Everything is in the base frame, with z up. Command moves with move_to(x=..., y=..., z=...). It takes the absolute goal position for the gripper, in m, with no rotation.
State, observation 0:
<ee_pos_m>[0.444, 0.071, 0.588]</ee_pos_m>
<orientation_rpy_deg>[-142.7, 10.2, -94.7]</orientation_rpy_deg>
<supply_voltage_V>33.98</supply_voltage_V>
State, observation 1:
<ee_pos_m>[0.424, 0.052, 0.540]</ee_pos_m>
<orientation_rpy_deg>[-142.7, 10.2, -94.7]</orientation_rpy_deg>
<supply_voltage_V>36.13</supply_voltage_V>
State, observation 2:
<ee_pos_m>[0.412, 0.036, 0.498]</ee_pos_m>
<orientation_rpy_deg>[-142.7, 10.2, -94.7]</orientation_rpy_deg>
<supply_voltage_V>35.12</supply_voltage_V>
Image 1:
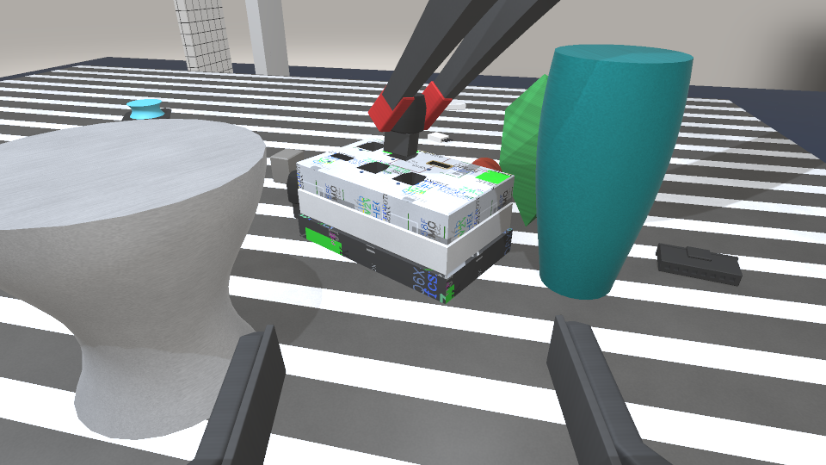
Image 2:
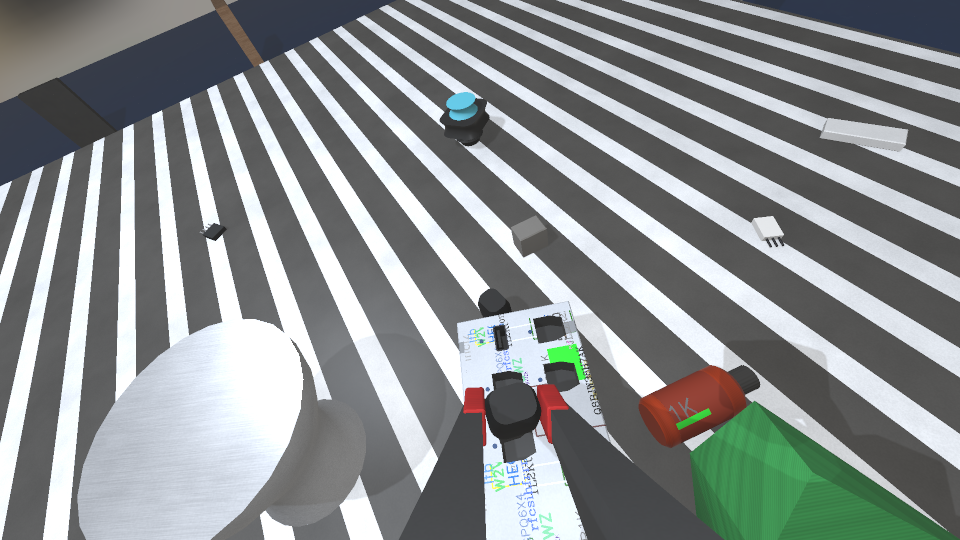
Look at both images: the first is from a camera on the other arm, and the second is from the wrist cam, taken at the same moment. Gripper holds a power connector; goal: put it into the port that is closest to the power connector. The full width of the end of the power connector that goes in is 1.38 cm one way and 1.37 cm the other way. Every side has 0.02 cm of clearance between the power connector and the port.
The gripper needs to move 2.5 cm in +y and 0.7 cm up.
move_to(x=0.412, y=0.061, z=0.505)
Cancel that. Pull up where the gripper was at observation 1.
[0.424, 0.052, 0.540]
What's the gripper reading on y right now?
0.036
